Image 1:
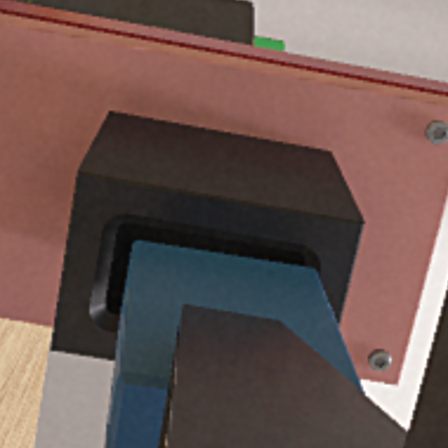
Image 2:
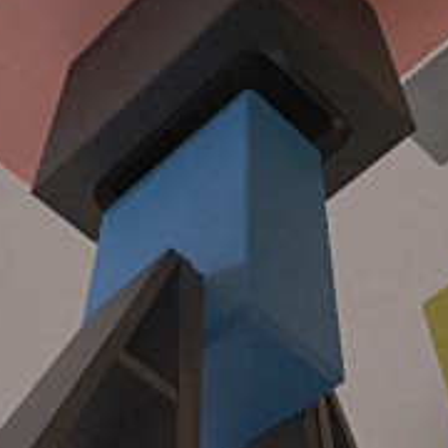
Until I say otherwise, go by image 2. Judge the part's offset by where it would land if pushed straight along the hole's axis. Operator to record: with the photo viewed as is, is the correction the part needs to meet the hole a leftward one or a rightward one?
Rightward
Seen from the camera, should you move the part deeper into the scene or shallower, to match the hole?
Shallower
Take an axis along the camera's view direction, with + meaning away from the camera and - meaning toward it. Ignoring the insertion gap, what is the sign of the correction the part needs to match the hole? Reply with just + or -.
-
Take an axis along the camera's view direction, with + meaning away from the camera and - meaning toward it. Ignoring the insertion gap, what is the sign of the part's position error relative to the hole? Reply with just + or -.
+
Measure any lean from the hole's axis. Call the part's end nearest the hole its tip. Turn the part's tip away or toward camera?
away
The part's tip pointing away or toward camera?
toward
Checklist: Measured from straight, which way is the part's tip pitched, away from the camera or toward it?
The tip is pitched 2.3° toward the camera.
